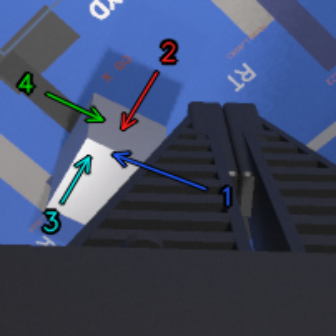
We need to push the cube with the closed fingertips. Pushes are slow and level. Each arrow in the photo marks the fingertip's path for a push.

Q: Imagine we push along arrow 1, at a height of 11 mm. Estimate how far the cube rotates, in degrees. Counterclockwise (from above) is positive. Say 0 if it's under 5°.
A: 0
